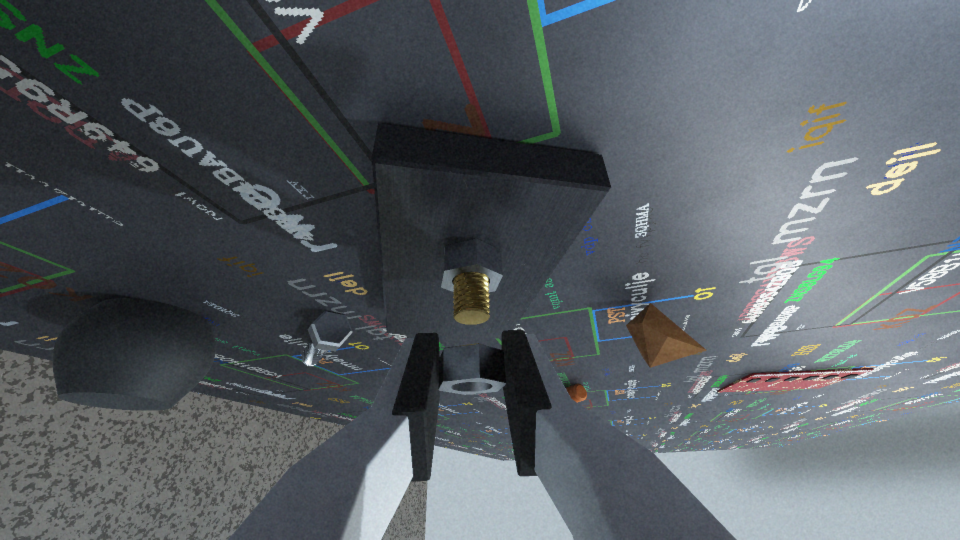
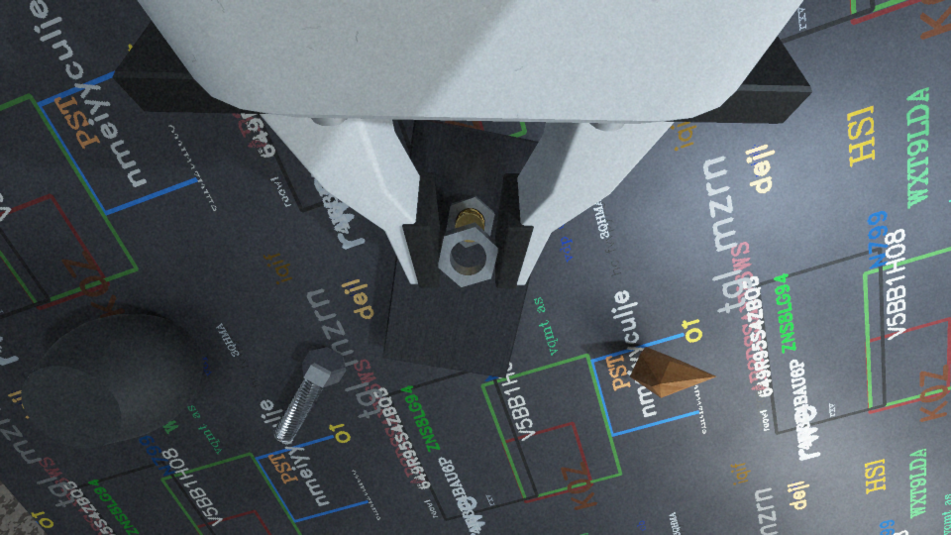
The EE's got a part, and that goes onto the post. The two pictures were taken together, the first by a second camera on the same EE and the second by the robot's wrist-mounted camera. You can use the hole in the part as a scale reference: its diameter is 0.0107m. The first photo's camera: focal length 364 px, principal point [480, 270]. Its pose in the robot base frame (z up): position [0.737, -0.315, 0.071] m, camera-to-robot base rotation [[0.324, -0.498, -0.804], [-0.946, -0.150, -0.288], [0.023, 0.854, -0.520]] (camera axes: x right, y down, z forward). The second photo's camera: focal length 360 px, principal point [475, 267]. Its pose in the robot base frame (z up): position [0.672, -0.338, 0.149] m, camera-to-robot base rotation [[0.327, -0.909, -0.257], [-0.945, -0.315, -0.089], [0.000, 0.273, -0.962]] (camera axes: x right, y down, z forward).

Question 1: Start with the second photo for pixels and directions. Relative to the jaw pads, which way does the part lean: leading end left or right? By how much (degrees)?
Right, 1°
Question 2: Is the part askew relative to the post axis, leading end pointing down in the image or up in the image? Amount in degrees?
Up, 1°
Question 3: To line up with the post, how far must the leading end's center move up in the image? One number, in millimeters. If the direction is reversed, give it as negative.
5.8
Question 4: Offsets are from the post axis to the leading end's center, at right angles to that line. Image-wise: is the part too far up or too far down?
Too far down
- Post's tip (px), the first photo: [471, 317]
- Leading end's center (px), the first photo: [471, 354]
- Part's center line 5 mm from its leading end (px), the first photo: [471, 373]
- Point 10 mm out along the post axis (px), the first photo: [472, 354]
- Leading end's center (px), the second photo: [468, 250]
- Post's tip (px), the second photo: [469, 228]
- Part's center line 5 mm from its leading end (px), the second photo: [468, 254]
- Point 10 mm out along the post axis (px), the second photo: [469, 233]
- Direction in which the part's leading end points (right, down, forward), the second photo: [-0.01, -0.28, 0.96]
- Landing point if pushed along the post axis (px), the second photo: [468, 245]
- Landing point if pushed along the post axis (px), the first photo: [470, 326]
